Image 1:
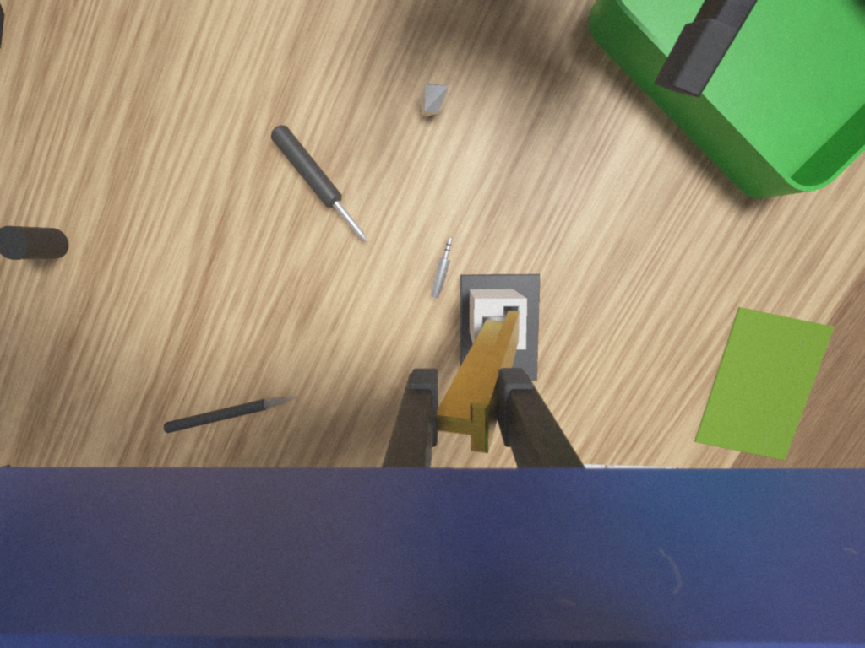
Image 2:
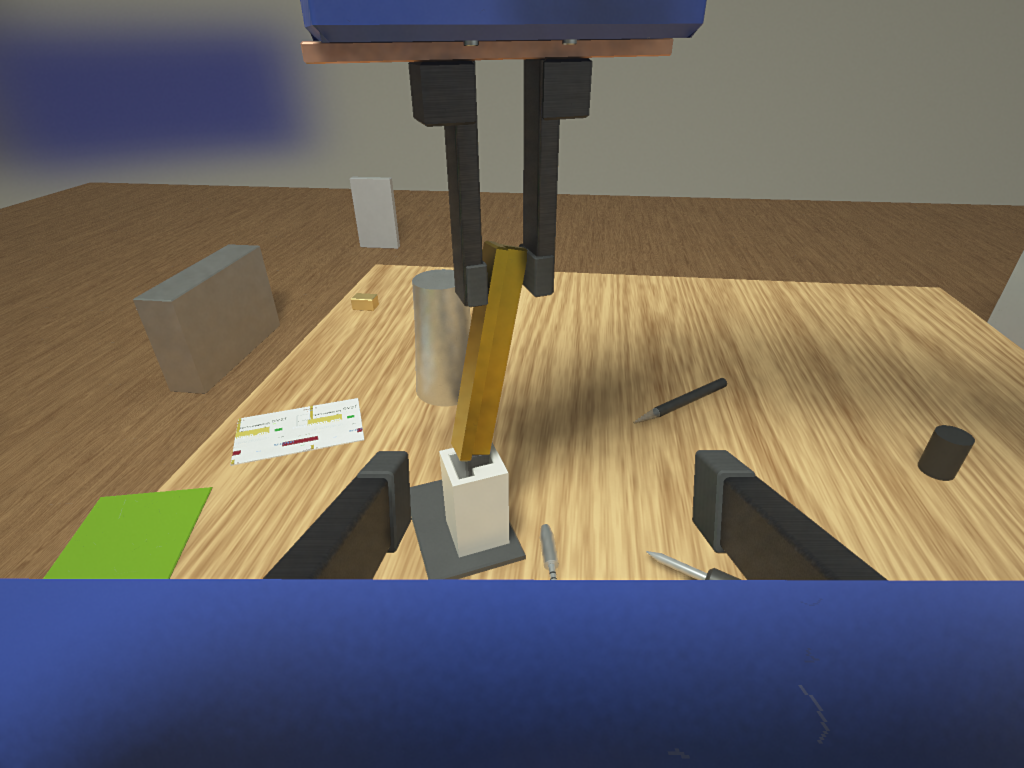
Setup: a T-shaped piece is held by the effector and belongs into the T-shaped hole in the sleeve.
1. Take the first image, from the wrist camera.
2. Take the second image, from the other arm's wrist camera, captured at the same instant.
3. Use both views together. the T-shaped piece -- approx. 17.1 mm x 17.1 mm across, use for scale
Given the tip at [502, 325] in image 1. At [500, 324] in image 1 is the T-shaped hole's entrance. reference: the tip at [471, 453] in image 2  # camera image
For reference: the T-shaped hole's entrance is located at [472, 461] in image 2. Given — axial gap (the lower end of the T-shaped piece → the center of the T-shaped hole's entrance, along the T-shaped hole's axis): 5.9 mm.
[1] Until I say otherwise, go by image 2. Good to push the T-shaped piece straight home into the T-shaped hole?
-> Not yet. Tilt the T-shaped piece's rear end 12.1° left and 10.9° toward the camera, pivoting on its tip. Then guide it straight in.
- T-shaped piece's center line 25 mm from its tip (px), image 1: [496, 341]
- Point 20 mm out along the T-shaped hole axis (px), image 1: [505, 331]
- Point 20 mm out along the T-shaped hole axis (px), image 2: [470, 430]
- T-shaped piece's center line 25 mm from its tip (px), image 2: [479, 407]
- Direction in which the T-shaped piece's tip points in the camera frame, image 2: [-0.18, 0.92, 0.34]
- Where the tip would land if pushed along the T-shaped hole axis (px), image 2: [472, 462]
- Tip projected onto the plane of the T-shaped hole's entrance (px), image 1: [501, 323]
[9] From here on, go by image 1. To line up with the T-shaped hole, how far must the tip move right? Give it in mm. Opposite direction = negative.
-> -0.6
